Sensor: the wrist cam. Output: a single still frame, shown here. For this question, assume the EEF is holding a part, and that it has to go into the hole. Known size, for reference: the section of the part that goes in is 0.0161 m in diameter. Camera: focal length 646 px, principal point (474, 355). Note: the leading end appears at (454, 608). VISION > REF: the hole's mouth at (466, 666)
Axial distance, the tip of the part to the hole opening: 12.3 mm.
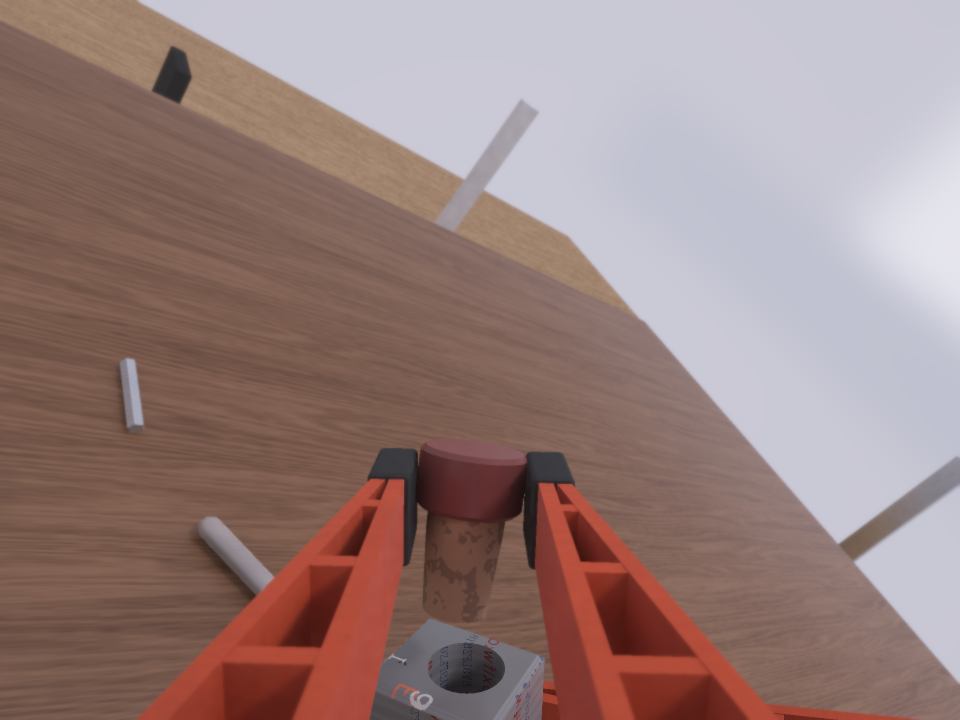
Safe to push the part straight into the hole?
Not yet. Swing the part's back end 6° left and 9° toward the camera, pivoting on its leading end. Move the part 2.7 mm right and 1.6 mm toward the camera. Then guide it straight in.
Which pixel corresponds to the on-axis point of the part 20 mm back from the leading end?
(466, 514)
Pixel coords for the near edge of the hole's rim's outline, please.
(465, 693)
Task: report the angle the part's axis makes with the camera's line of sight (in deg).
67
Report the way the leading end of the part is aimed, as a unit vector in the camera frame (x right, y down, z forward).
[-0.13, 0.99, 0.02]
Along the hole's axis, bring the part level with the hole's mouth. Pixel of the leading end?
(453, 661)
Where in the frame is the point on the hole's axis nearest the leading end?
(467, 613)
